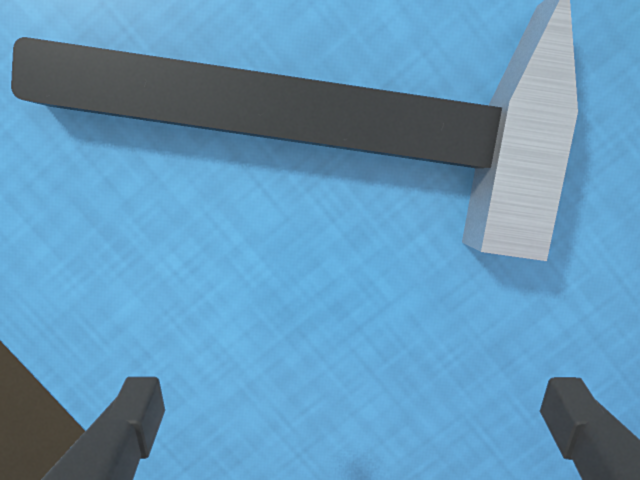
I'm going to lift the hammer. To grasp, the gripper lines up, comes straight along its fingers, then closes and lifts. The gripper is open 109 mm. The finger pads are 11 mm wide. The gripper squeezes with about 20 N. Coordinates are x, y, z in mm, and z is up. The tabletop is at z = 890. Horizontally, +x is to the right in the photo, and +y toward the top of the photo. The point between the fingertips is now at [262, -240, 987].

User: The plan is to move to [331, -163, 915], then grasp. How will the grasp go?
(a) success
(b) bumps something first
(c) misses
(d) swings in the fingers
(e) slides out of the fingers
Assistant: a
